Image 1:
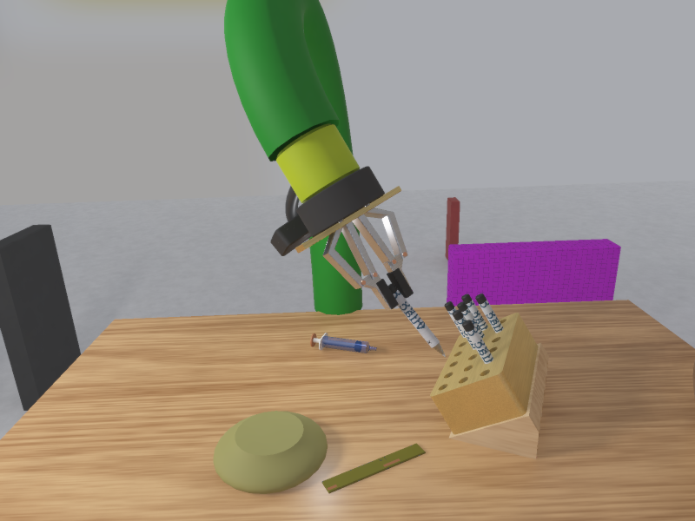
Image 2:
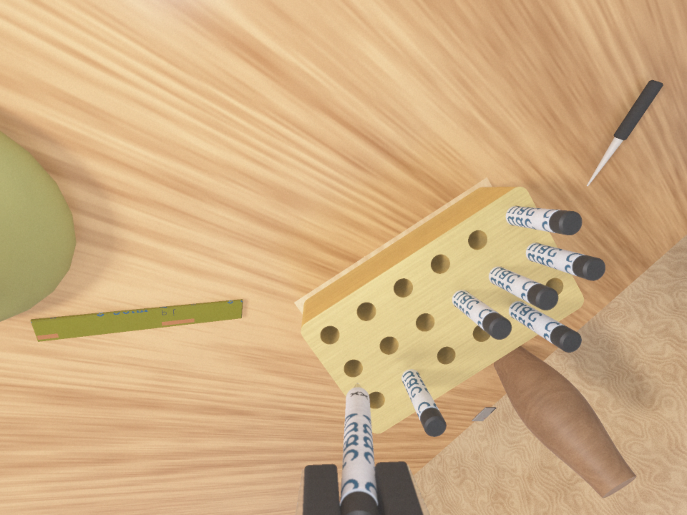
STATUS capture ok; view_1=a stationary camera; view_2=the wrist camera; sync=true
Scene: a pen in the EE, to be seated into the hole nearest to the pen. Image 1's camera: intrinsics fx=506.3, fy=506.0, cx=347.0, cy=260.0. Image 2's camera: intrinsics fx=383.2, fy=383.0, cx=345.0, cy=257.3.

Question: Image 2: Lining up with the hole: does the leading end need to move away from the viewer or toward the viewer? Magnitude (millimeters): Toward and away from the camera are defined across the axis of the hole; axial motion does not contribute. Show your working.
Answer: Image 2: leading end at [357, 383], hole at [353, 368]
Image 1: leading end at [445, 356], hole at [463, 380]
Let g be the gap along the axis, d the offset away from image 2's camera, and s the offset to the right in image 2
s ≈ 0.6 mm
In image 2 it looks 7.3 mm out along the axis: 0.45 g + 0.89 d = 7.3
In image 1 it looks 27.7 mm out along the axis: 0.93 g - 0.27 d + 0.25 s = 27.7
Solving: g = 27.9 mm, d = -5.9 mm
=> 5.9 mm away

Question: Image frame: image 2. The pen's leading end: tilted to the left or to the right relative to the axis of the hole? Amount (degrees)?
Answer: 5° right

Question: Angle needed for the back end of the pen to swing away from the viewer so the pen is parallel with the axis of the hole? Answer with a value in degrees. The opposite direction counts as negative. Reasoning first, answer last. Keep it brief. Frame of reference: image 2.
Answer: If it were straight, the pen would be seen about 29° from end-on
It's seen about 23° from end-on
Its back end leans 29 - 23 = 6° toward the viewer, so its leading end points away from the viewer
=> +6
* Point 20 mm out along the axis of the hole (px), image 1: [453, 363]
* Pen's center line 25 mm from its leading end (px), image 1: [429, 337]
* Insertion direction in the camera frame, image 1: [0.52, 0.85, 0.07]
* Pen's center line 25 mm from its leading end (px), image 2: [357, 407]
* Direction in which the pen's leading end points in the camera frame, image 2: [0.03, -0.08, 1.00]
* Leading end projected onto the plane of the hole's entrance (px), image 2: [352, 358]
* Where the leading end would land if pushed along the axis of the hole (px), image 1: [459, 380]

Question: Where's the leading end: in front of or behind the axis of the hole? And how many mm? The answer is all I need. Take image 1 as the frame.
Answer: 4.8 mm behind

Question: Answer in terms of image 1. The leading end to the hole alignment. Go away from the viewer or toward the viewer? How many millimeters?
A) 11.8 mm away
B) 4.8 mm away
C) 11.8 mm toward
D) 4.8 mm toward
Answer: D
